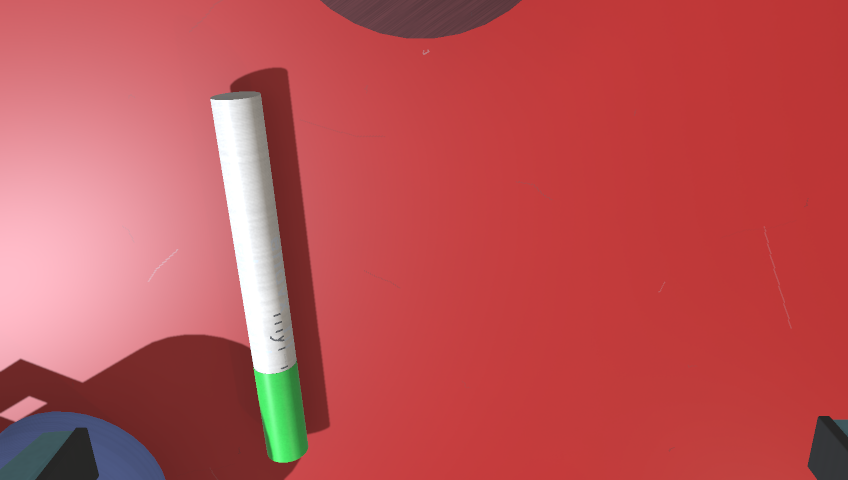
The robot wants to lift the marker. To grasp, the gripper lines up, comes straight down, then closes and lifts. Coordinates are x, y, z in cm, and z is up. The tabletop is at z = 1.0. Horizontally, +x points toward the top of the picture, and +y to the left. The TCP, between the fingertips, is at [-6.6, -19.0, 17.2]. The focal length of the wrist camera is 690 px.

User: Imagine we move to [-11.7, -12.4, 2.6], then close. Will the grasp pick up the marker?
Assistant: No

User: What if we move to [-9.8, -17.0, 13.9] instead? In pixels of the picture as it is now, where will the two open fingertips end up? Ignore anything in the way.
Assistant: [97, 475] and [575, 469]
